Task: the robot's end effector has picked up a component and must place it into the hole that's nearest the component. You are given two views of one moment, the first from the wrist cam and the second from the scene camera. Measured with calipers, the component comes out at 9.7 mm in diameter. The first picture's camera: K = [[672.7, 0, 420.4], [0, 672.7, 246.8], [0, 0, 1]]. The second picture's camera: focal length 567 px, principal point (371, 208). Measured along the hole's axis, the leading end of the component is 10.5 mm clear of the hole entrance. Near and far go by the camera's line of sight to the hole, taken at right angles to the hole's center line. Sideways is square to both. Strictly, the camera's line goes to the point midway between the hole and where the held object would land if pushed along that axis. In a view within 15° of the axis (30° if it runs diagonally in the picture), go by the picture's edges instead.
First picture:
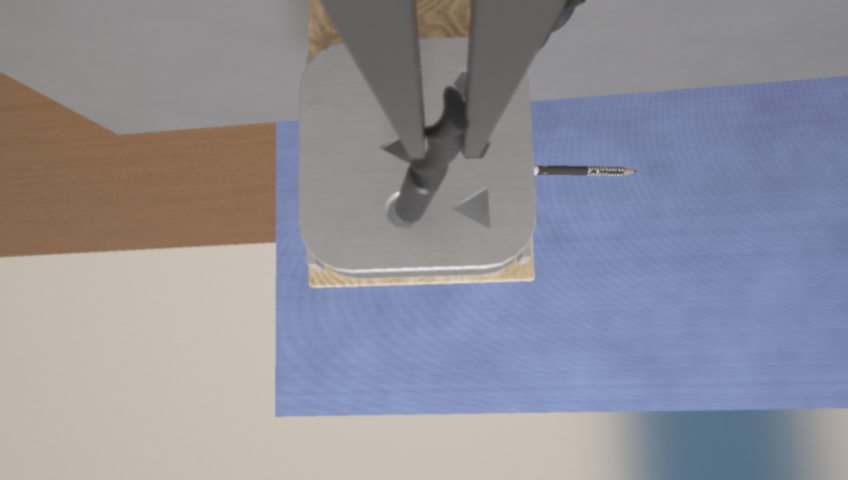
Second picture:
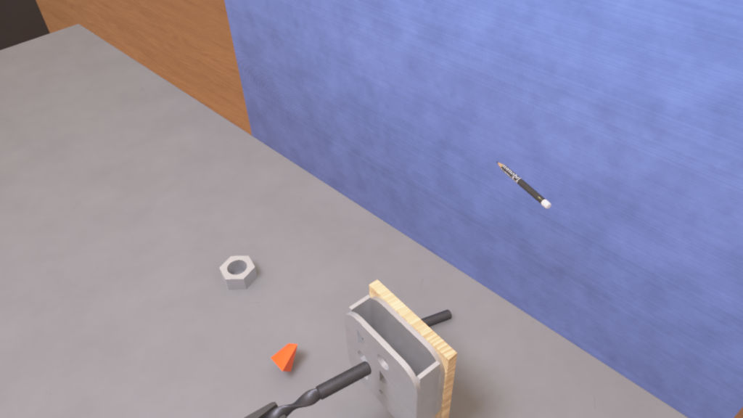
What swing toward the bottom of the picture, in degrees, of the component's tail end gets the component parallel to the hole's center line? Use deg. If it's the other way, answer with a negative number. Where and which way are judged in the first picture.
0.7
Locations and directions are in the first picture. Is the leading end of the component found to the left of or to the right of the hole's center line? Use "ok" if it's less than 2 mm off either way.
right
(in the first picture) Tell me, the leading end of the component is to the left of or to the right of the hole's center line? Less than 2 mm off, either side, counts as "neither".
right
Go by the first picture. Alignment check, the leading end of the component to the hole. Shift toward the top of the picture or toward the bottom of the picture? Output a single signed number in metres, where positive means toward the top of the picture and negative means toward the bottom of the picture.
0.0017
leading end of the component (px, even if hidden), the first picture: (409, 208)
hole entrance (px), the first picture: (403, 209)
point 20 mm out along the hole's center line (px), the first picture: (399, 196)
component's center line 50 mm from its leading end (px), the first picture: (430, 163)
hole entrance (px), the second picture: (382, 362)
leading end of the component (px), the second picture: (368, 366)
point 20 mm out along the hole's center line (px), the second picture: (360, 378)
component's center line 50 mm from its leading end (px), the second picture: (303, 401)
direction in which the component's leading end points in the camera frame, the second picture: [0.86, -0.36, 0.35]
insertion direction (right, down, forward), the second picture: [0.78, -0.44, 0.45]
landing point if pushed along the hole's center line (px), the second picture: (380, 358)
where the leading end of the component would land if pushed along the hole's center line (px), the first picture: (411, 214)
